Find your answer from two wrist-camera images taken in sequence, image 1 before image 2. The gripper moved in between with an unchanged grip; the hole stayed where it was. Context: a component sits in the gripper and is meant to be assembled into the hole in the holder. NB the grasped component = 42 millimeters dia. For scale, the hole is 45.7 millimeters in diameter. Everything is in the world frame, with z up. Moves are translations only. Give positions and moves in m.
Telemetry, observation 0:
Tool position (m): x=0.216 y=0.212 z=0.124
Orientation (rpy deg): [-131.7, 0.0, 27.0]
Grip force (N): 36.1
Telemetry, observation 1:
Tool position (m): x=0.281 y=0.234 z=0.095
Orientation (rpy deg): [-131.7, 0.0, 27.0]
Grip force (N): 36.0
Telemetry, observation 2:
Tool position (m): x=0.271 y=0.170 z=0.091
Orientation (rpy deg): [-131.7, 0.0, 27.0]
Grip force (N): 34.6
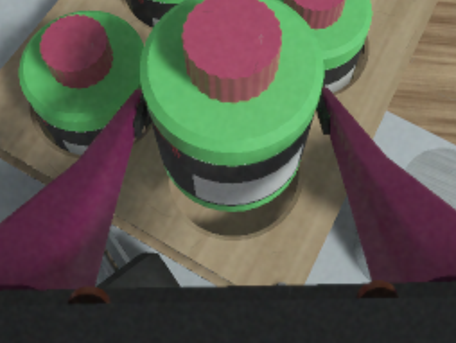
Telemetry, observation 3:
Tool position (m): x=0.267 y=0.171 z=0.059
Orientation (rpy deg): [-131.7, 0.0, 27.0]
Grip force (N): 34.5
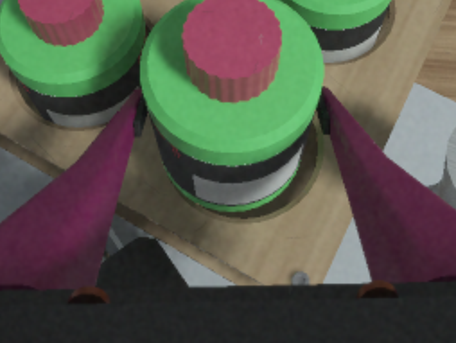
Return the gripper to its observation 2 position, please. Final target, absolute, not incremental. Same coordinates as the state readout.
x=0.271 y=0.170 z=0.091
